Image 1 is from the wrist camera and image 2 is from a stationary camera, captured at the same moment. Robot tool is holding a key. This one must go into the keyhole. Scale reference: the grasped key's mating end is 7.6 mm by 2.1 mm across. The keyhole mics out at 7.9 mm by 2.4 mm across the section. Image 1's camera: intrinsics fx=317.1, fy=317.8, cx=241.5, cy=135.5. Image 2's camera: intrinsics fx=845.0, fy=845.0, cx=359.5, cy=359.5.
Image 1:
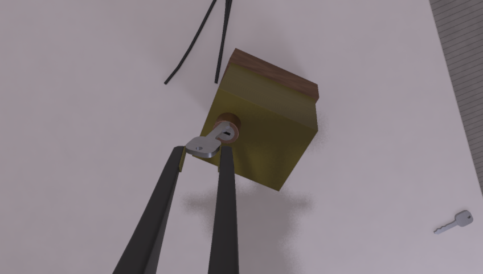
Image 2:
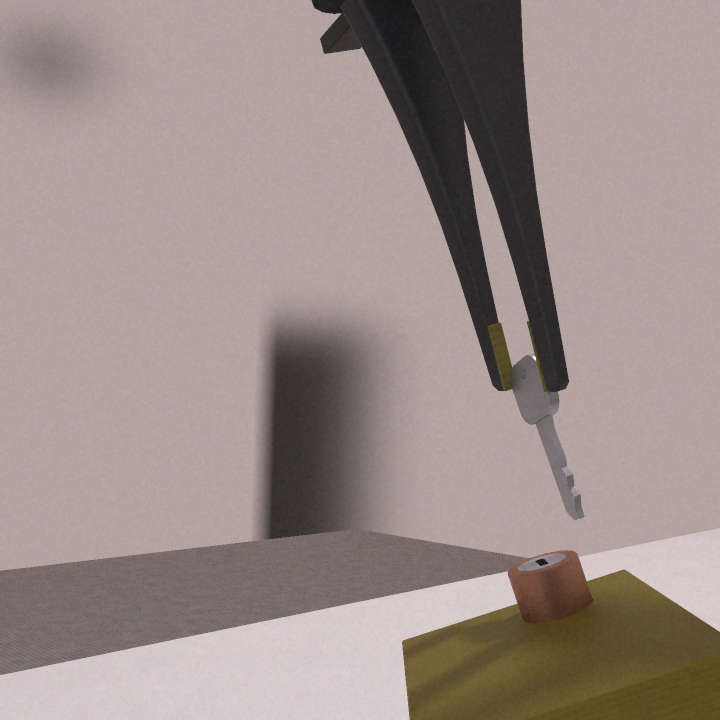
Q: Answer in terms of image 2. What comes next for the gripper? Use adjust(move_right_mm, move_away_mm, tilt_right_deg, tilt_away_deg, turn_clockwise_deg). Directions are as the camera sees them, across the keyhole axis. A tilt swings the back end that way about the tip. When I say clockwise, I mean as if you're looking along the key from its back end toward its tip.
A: adjust(-13.5, -3.0, 1, -14, 20)
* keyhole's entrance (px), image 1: [225, 132]
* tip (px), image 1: [228, 122]
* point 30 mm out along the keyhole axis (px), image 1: [216, 156]
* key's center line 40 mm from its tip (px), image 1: [202, 147]
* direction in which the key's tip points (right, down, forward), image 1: [0.35, -0.40, 0.85]
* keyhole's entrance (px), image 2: [541, 562]
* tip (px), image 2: [579, 518]
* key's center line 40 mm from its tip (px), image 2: [532, 384]
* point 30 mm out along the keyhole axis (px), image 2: [506, 457]
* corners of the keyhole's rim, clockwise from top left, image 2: [534, 561], [543, 558], [548, 563], [540, 566]
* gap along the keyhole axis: 7.9 mm
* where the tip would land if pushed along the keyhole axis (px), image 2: [588, 546]
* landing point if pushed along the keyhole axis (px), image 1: [230, 117]
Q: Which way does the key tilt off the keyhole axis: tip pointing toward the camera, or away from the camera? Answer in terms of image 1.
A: away
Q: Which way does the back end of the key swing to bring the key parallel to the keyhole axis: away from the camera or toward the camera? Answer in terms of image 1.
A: away
